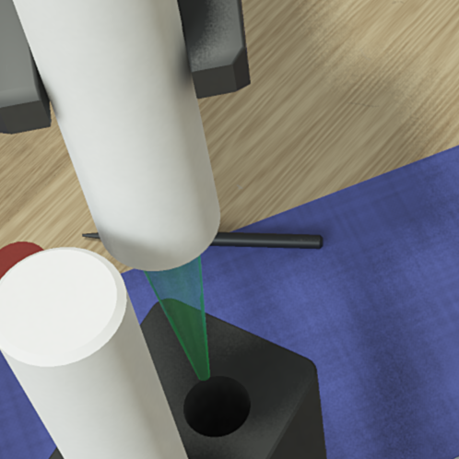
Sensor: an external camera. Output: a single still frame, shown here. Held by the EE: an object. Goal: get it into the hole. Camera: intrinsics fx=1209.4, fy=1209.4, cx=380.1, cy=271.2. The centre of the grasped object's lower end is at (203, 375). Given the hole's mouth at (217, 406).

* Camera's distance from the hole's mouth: 22.1 cm
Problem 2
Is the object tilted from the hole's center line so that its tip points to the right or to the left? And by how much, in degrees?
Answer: Left, 0.1 degrees
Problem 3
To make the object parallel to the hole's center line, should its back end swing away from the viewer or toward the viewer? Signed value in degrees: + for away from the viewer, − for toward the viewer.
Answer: -0.5
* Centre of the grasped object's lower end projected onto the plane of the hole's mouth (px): (213, 407)
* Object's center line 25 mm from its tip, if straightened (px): (182, 302)
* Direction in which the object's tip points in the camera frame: [0.01, 0.53, 0.85]
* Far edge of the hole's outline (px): (208, 377)
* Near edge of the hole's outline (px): (225, 435)
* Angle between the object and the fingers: 89.5 degrees
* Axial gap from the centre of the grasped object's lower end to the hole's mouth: 12.8 mm
